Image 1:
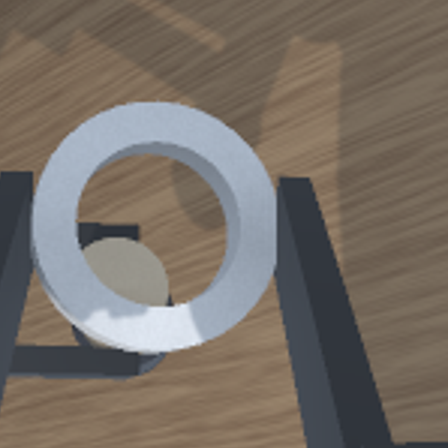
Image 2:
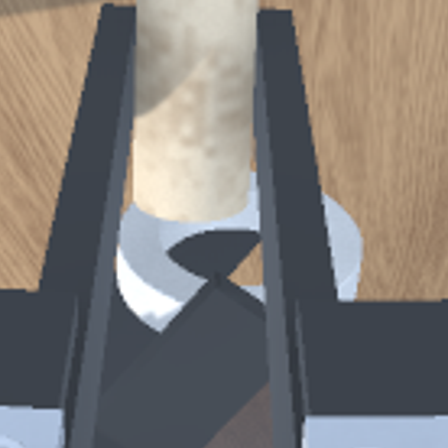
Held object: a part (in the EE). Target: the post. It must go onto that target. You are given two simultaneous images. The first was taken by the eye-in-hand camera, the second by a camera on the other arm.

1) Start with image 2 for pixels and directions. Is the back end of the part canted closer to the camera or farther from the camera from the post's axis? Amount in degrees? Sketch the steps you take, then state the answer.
Leading end at [240, 235]
10 mm back along its center line: [237, 279]
If it were straight, that would be at [238, 284]
The difference has a component of 4.7 px farther from the camera
At about 2.52 px/mm, that's 4.7 / 2.52 = 1.9 mm
Its back end leans asin(1.9 / 10) = 11° that way, so its leading end points closer to the camera
Final answer: 11° farther
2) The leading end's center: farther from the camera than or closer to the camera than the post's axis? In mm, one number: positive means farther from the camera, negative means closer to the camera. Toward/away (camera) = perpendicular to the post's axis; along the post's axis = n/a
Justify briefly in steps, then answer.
Leading end at [240, 235], post at [190, 198]
Gap along the axis ≈ 9.7 mm
Pushed straight on, it lands at [243, 185]
Its miss has a component of 14.7 px farther from the camera
Scale that way ≈ 2.27 px/mm
Offset = 14.7 / 2.27 = 6.5 mm
Final answer: 6.5
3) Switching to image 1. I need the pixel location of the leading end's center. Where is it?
[149, 231]
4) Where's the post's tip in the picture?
[116, 288]
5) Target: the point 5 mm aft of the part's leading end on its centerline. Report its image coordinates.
[155, 227]
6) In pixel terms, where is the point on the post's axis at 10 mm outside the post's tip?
[114, 281]
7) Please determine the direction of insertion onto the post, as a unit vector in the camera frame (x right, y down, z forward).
[0.01, 0.27, 0.96]
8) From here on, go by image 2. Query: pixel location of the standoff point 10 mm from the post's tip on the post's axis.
[189, 251]
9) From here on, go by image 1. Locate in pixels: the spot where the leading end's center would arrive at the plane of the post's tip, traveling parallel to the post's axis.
[149, 241]
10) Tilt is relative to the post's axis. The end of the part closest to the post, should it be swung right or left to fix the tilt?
It should be swung right.
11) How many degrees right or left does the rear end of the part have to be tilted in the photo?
11° left.
